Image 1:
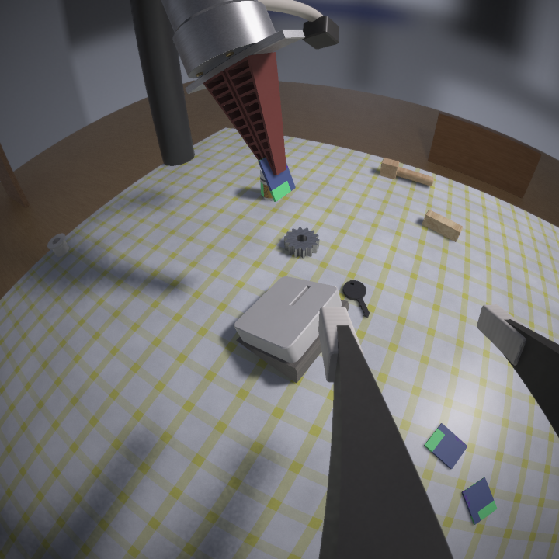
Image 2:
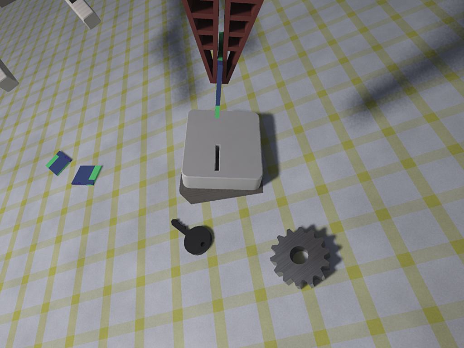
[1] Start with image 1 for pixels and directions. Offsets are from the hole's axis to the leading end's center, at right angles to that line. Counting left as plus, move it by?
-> 16.1 mm
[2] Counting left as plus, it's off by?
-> -16.1 mm
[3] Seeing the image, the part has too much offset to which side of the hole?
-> The right
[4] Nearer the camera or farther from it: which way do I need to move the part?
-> Nearer the camera.
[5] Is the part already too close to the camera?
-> No
